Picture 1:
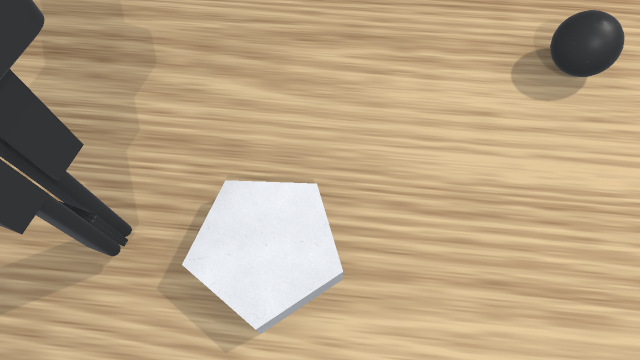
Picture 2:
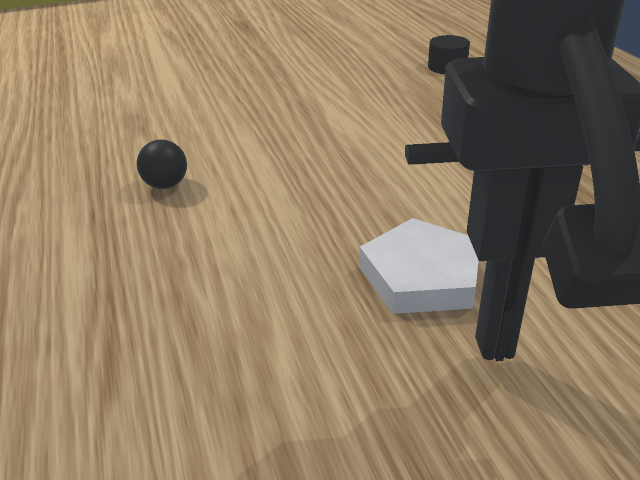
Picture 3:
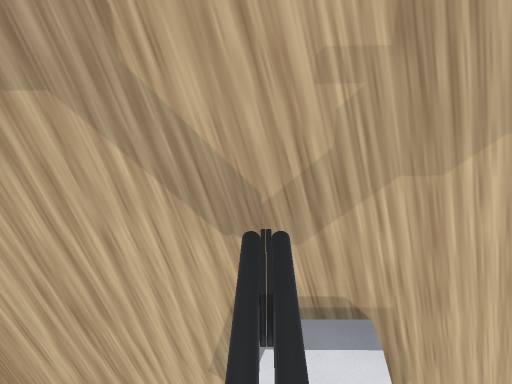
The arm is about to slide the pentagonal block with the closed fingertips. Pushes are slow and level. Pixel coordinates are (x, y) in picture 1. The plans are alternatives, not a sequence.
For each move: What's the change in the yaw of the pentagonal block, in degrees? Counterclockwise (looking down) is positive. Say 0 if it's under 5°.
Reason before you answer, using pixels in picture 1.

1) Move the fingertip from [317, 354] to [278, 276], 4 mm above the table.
Center of mass: [266, 247]
Looking along the push, its line passes 1 mm left of the center of mass.
That leaves almost no lever to turn it.
Answer: 0

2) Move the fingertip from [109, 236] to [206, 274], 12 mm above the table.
Center of mass: [266, 247]
Looking along the push, its line passes 24 mm right of the center of mass.
Pushing on the right turns it counterclockwise.
Answer: 15
